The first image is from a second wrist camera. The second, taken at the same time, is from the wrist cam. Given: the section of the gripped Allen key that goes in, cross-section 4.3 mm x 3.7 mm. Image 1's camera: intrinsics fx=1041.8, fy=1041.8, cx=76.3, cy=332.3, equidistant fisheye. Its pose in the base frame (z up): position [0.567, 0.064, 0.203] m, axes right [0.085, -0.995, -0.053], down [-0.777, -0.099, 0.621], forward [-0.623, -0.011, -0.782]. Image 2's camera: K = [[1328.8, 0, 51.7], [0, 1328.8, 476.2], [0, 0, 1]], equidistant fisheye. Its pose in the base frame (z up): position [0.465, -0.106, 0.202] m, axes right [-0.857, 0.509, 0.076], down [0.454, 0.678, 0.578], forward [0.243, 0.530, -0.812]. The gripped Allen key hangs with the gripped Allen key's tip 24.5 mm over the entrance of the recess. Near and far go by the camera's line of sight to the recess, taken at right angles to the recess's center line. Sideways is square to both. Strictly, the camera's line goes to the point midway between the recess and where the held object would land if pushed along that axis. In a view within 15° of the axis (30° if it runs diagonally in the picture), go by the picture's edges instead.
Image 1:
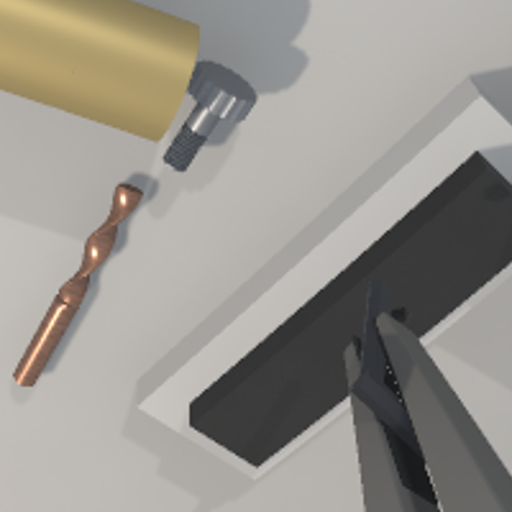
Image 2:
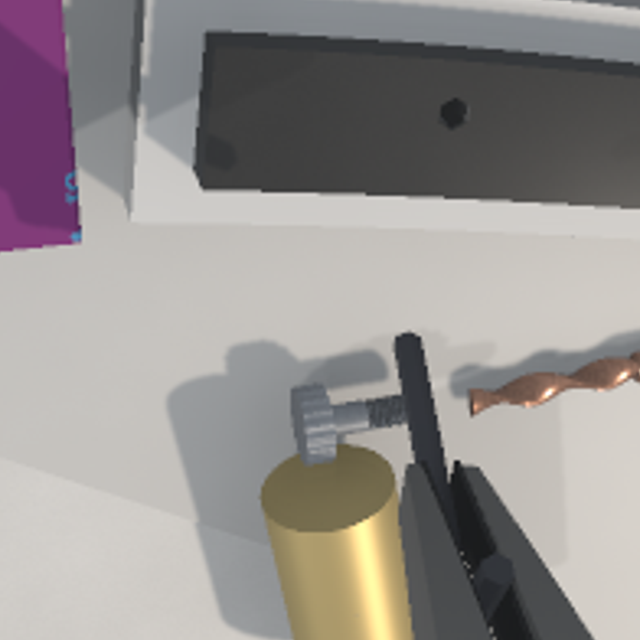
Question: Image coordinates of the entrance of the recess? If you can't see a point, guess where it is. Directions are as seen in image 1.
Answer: (399, 316)
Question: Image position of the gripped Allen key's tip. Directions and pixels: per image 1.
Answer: (378, 288)
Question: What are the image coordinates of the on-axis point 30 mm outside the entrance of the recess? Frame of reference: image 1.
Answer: (426, 405)
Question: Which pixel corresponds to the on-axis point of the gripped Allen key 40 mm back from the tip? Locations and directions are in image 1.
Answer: (371, 369)
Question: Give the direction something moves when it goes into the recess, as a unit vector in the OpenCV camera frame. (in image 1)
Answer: [0.05, -0.62, 0.78]
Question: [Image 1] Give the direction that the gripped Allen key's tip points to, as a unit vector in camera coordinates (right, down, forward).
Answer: [0.29, -0.36, 0.89]
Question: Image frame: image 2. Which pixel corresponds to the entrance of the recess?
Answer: (454, 113)
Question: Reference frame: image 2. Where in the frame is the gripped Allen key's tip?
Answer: (406, 339)
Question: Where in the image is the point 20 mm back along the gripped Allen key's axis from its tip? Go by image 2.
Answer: (428, 453)
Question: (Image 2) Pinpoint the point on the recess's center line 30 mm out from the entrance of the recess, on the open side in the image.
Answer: (528, 191)
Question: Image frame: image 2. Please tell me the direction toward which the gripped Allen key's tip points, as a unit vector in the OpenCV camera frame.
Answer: [0.01, -0.83, 0.56]
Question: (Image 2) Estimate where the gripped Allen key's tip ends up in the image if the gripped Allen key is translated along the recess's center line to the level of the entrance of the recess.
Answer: (361, 264)
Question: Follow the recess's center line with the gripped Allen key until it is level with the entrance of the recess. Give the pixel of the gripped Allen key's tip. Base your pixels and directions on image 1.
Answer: (358, 219)
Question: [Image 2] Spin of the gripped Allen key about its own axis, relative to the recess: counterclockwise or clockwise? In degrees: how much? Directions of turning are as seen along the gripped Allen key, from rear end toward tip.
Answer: Unclear from this view: somewhere between 23 degrees clockwise and 6 degrees counterclockwise. A closer look or another angle would help.
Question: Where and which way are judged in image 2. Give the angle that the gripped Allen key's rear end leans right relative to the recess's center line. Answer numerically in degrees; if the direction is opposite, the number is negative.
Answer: -4
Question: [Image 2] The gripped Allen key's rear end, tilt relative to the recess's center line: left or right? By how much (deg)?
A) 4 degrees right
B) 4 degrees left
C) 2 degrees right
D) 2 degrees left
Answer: B
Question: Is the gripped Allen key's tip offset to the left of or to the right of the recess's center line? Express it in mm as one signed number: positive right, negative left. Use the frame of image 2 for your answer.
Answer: -12.3
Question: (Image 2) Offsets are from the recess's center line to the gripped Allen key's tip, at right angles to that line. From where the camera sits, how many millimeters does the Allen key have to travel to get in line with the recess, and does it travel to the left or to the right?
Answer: 12.3 mm, to the right
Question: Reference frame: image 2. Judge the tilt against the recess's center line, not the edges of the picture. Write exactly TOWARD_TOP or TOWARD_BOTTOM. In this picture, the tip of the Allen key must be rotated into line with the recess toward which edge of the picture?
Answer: TOWARD_BOTTOM
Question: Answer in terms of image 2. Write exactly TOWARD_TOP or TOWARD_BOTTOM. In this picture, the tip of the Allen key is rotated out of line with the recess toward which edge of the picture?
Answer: TOWARD_TOP
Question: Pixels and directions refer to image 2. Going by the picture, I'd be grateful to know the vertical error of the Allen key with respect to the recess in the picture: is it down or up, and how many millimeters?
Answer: Down, 25.9 mm
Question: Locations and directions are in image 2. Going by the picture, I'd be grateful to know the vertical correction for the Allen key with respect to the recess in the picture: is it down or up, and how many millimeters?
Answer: Up, 25.9 mm
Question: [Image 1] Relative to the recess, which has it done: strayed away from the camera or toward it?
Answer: toward
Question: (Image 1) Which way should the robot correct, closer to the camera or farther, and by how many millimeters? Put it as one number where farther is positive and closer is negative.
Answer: +28.6 mm
